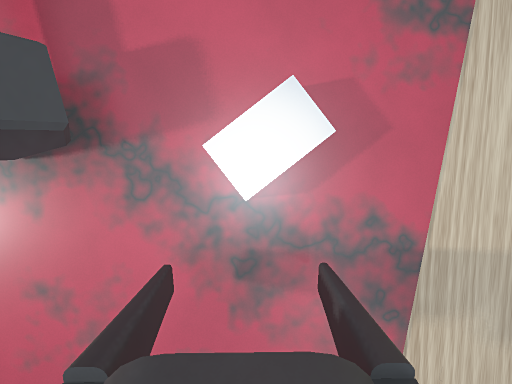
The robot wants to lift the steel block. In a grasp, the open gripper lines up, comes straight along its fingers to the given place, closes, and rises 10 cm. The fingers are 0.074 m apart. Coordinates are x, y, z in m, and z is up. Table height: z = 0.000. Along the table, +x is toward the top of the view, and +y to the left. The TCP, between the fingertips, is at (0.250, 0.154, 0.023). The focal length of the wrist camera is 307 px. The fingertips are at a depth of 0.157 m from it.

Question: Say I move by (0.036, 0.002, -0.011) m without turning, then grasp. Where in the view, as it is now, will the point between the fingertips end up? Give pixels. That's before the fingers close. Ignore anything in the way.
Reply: (242, 205)

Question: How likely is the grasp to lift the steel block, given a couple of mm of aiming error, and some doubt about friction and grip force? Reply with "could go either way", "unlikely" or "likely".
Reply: unlikely
